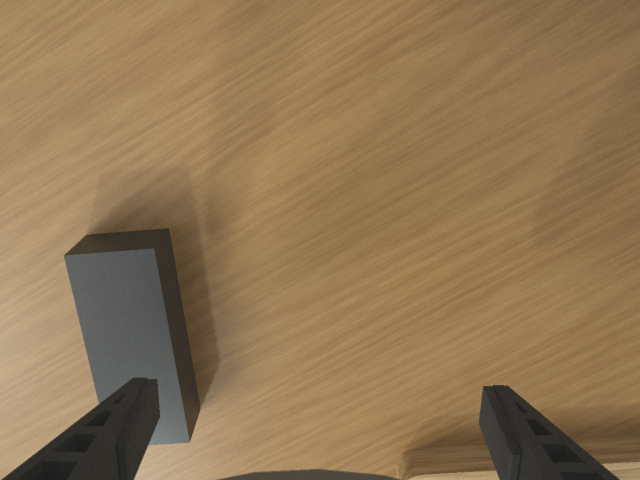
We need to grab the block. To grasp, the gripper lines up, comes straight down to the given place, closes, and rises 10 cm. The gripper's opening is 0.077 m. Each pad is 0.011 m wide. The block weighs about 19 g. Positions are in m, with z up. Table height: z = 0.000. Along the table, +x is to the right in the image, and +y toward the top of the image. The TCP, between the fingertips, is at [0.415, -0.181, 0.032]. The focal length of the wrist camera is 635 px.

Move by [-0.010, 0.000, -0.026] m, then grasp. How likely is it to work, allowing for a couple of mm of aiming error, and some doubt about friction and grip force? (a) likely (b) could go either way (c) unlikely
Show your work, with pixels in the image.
Open fingertips: [145, 344] and [422, 349]
Their height above the table: 0.006 m
Way in: a finger hits the block at [130, 377].
Answer: c

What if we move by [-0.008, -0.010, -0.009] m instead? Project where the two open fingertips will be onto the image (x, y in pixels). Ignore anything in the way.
[140, 408] and [438, 415]

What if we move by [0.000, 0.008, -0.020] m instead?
[175, 327] and [465, 333]

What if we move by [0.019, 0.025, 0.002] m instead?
[231, 307] and [575, 314]

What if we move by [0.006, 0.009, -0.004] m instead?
[184, 355] and [503, 361]

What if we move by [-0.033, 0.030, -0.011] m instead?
[23, 264] and [343, 270]
